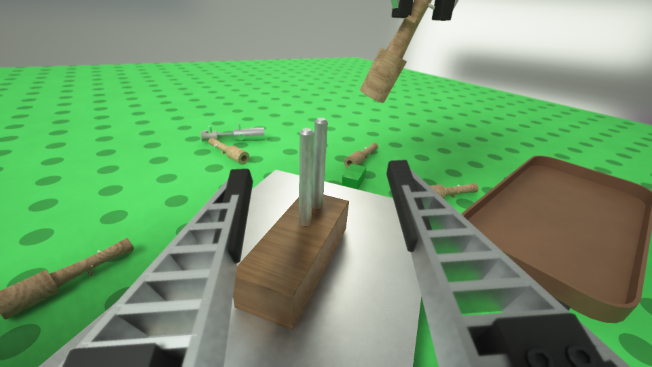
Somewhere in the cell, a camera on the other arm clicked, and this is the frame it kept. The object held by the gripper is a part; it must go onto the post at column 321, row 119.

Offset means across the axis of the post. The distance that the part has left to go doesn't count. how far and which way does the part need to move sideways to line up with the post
26.1 mm left

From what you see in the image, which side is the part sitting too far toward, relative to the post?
The right

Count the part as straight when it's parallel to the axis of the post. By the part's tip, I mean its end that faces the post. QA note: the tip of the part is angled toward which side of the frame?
Left

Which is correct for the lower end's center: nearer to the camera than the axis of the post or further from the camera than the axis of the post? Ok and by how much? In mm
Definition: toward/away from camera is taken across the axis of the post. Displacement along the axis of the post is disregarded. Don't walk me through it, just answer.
18.0 mm further

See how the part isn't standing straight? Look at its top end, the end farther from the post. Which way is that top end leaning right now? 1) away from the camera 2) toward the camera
1
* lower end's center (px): (371, 96)
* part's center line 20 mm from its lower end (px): (390, 61)
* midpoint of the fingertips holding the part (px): (421, 19)
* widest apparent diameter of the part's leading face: 28 px
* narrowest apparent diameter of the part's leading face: 4 px
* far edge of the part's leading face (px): (370, 93)
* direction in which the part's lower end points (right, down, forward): [-0.43, 0.79, 0.44]
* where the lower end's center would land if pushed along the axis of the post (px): (369, 113)
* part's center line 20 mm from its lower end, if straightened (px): (376, 57)
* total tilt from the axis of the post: 22°
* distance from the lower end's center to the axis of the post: 31.7 mm
